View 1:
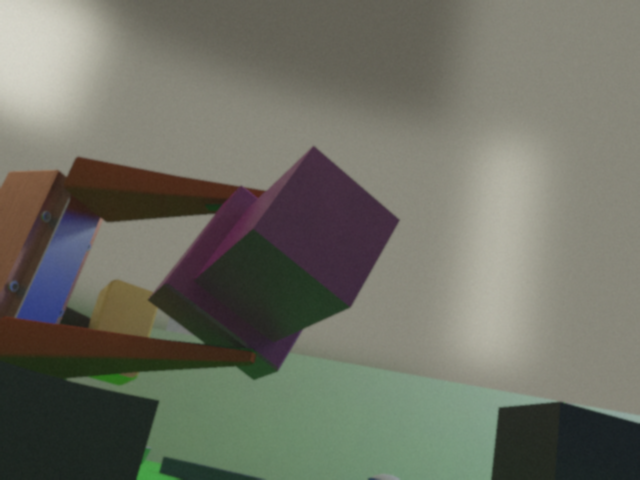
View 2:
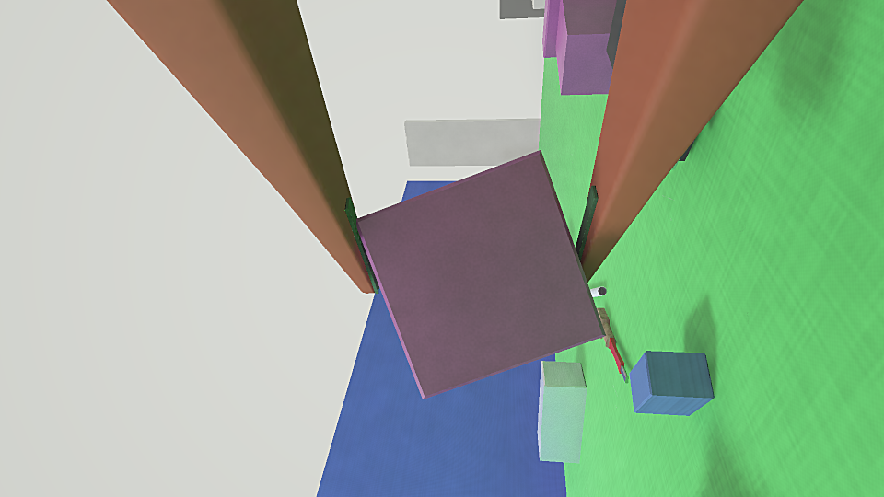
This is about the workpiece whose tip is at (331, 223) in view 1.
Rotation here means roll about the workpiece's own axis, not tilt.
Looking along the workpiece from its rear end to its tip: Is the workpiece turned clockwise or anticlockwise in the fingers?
anticlockwise

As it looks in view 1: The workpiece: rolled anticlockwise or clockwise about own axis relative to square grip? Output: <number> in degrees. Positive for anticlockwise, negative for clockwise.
-18

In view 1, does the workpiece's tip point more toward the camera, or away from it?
toward

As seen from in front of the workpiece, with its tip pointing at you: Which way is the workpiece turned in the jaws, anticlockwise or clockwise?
clockwise
